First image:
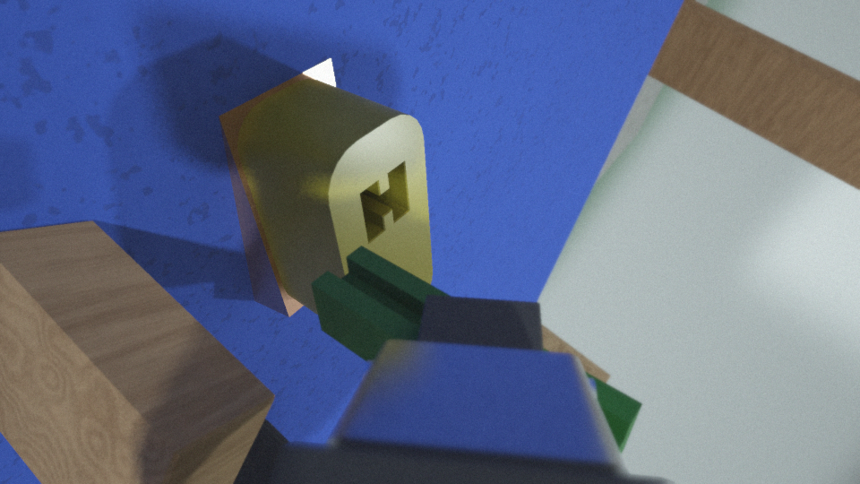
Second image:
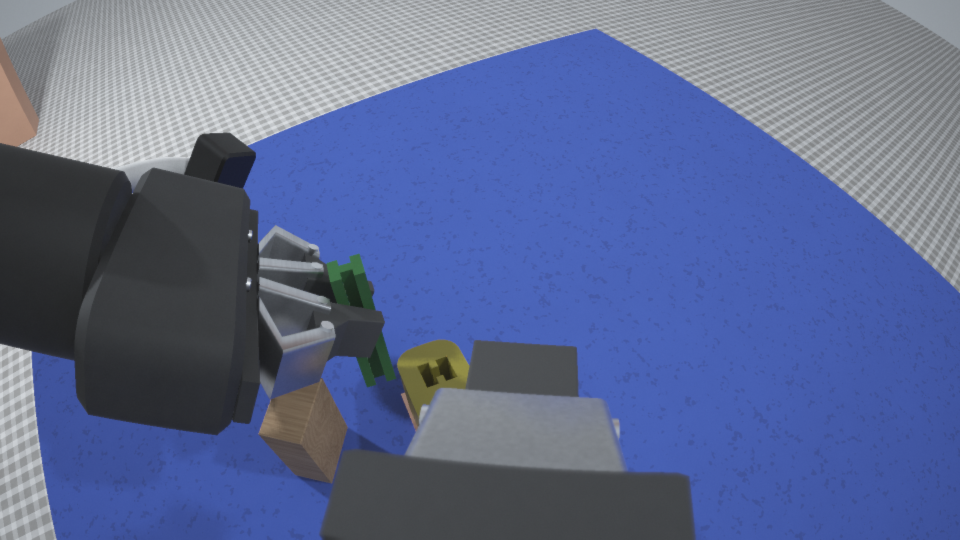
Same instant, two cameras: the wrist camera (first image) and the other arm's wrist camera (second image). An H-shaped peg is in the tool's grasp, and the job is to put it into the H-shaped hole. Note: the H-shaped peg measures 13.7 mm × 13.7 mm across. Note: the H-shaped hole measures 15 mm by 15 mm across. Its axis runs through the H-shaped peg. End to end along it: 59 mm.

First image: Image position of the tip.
[341, 288]

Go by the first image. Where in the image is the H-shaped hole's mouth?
[386, 202]

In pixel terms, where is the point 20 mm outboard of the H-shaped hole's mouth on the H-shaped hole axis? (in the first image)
[452, 235]

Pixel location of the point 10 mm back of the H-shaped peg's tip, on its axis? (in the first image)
[377, 310]

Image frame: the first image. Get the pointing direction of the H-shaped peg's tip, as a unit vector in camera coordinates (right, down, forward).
[-0.78, -0.40, 0.48]

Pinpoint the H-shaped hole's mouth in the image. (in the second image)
[436, 371]

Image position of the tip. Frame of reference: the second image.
[378, 372]

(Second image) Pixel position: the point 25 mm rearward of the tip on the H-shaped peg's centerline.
[365, 332]

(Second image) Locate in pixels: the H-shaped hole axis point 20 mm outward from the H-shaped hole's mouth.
[430, 341]

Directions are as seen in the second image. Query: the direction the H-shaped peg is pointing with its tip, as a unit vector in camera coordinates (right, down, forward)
[0.10, 0.80, 0.59]

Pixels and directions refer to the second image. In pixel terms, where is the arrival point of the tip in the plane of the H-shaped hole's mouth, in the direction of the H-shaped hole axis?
[384, 389]

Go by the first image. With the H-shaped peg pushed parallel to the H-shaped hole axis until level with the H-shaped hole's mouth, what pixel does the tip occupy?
[304, 264]

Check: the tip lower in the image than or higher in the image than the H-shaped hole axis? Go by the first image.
Lower

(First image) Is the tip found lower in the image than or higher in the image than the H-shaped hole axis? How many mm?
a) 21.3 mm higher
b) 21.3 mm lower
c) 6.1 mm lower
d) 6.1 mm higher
b

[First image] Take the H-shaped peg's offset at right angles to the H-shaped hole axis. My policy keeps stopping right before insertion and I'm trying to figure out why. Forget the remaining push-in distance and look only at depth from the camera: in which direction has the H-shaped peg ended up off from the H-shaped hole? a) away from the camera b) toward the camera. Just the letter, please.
b

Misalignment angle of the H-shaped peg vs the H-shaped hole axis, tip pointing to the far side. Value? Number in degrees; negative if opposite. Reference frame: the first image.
0

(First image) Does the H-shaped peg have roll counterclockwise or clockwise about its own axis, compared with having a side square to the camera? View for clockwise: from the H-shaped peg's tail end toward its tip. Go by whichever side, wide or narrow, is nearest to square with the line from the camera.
Clockwise

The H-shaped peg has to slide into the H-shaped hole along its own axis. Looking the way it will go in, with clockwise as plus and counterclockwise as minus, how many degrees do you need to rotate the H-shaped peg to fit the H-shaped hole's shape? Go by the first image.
-3°

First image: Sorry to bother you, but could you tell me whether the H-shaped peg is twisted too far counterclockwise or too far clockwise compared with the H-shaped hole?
Clockwise
